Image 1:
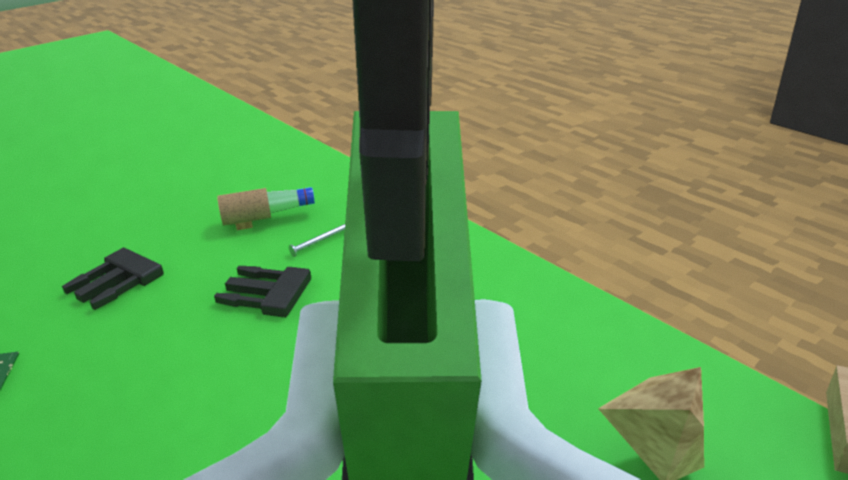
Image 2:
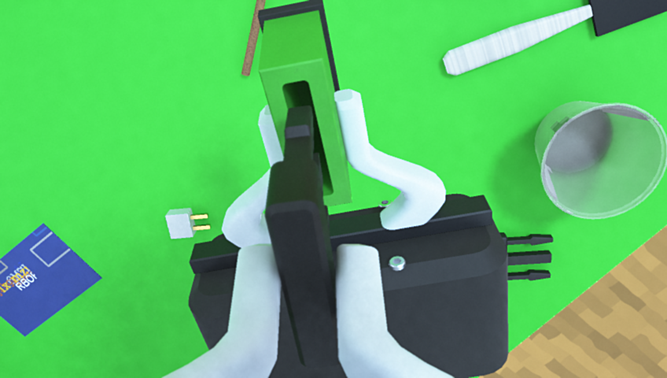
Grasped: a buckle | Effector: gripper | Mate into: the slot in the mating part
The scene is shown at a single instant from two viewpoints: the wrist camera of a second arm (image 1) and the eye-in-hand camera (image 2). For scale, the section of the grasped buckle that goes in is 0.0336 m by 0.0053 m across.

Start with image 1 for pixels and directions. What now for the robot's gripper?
Tilt the buckle's tail end 5.8 deg to the near side, pivoting on its leading end. Roll it 3.2 deg counterclockwise, as seen from its tail end. Then guide it straight in.
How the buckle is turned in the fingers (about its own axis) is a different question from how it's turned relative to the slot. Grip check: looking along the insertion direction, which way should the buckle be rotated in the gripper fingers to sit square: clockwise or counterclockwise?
Clockwise
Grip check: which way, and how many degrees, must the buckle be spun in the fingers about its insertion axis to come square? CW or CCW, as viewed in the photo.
CW 9.0°
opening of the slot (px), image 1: (406, 221)
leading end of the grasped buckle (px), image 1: (404, 164)
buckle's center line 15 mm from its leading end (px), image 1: (403, 36)
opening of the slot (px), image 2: (309, 143)
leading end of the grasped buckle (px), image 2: (309, 165)
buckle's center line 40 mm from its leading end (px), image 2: (308, 281)
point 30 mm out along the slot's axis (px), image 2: (312, 224)
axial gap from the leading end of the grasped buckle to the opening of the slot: 9.2 mm
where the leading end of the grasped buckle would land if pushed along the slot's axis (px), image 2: (308, 143)
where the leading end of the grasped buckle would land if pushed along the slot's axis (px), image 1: (404, 221)
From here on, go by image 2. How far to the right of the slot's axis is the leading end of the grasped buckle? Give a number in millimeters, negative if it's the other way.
-0.3
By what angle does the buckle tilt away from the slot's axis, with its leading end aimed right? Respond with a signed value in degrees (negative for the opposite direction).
1.1
